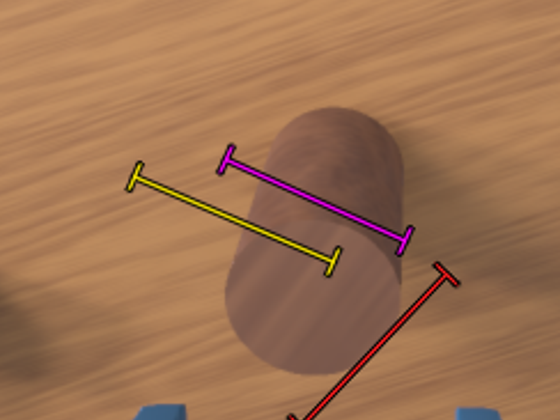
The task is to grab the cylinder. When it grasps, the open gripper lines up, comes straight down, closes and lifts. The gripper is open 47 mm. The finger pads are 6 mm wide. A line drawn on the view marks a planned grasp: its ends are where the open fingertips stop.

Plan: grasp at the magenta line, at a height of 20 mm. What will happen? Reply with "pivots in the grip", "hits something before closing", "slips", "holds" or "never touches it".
holds
